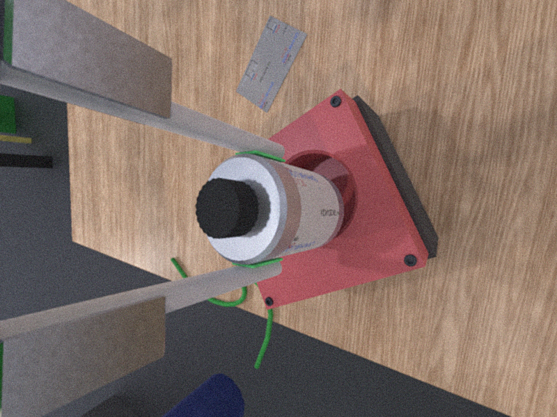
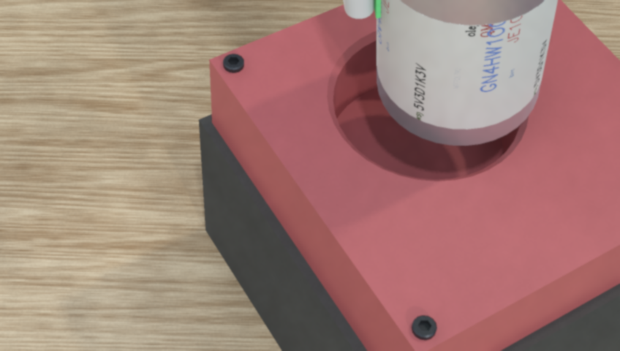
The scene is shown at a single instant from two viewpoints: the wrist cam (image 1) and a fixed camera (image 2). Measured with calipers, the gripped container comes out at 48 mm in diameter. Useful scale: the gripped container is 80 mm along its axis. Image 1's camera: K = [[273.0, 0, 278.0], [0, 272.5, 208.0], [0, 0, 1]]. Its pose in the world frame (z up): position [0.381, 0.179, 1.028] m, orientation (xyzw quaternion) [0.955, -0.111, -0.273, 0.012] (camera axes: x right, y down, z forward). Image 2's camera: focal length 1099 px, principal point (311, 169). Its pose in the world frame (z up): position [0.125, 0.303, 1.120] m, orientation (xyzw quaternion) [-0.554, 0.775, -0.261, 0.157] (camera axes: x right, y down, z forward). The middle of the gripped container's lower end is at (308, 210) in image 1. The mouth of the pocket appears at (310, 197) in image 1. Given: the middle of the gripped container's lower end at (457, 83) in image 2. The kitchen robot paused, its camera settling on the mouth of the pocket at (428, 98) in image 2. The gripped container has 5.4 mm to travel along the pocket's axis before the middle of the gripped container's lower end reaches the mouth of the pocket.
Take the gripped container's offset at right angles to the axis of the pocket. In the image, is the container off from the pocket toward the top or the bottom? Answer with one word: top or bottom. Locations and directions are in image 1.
bottom
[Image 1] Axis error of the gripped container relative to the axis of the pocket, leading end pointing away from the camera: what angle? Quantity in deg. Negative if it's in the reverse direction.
-1
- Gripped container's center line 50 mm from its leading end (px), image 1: (261, 209)
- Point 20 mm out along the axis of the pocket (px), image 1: (296, 198)
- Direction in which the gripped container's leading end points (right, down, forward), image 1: [0.54, 0.02, 0.84]
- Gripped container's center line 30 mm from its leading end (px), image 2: (463, 16)
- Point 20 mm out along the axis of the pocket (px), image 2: (437, 53)
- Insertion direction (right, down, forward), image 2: [-0.04, 0.58, 0.81]
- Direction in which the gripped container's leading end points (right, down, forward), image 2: [0.05, 0.54, 0.84]
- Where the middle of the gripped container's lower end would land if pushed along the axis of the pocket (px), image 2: (454, 94)
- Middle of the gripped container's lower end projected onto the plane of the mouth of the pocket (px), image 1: (312, 209)
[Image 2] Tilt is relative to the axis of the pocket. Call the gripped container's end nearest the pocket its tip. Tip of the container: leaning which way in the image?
Right
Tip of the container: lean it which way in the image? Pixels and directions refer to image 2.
Left
